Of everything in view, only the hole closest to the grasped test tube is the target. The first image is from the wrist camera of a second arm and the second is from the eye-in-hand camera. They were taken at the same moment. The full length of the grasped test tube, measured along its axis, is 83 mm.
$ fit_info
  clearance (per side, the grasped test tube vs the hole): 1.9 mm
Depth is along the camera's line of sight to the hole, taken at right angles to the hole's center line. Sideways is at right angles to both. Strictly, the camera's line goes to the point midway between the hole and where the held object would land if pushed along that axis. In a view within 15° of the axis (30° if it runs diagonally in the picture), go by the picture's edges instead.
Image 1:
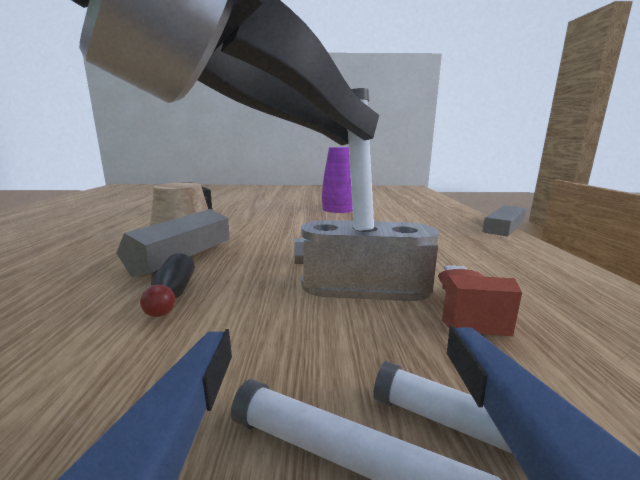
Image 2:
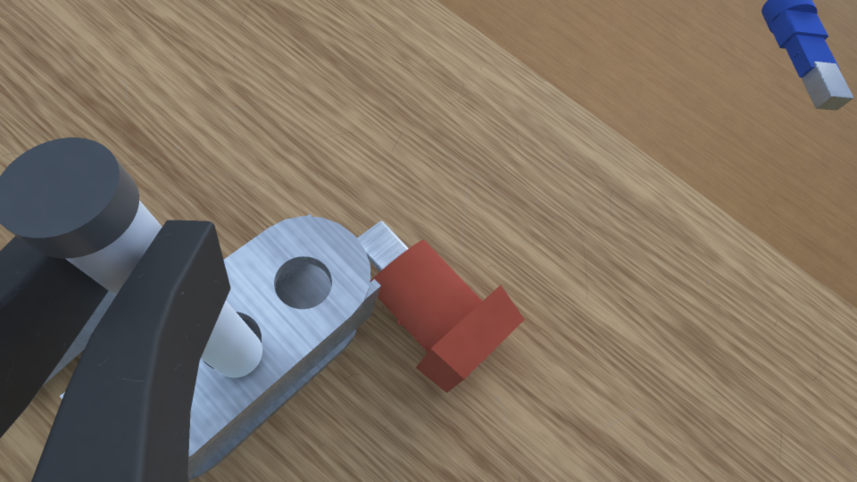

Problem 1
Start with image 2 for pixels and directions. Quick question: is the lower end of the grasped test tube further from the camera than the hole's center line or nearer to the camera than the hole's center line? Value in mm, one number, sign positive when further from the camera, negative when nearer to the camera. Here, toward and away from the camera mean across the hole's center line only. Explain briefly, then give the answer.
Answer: Image 2: bottom at [239, 354], hole at [229, 340]
Image 1: bottom at [364, 228], hole at [364, 228]
Let g be the gap along the axis, d the offset away from image 2's camera, and s the offset to the right in image 2
s ≈ 0.5 mm
In image 2 it looks -4.4 mm out along the axis: 0.3 g + 0.96 d - 0.01 s = -4.4
In image 1 it looks -0.2 mm out along the axis: 0.97 g + 0.25 d - 0.05 s = -0.2
Solving: g = 1.1 mm, d = -4.9 mm
Answer: -4.9

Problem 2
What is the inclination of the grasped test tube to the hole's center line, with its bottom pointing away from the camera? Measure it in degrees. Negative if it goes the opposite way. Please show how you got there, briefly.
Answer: If it were straight, the grasped test tube would be seen about 16° from end-on
It's seen about 23° from end-on
Its back end leans 23 - 16 = 7° further from the camera, so its bottom points nearer to the camera
Answer: -7

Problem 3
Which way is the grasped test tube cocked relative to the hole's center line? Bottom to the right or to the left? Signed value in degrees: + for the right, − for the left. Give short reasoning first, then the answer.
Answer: Bottom at [239, 354]
50 mm back along its center line: [162, 283]
If it were straight, that would be at [207, 289]
The difference has a component of 37.6 px to the left
At about 5.91 px/mm, that's 37.6 / 5.91 = 6.4 mm
Its back end leans asin(6.4 / 50) = 7° that way, so its bottom points to the right
Answer: 7

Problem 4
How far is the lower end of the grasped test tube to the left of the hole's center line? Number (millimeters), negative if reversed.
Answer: -0.5
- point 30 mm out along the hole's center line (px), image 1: [367, 182]
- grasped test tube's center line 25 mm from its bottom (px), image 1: [361, 189]
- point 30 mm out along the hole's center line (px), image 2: [211, 305]
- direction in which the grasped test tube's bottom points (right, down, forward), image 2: [-0.03, 0.45, 0.89]
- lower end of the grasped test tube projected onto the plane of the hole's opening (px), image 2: [239, 355]
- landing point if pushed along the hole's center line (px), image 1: [364, 230]

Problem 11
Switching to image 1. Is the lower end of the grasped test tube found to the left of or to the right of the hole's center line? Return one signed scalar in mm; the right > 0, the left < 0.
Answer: -0.4

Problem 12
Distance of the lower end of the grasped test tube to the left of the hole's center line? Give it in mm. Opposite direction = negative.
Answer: 0.4
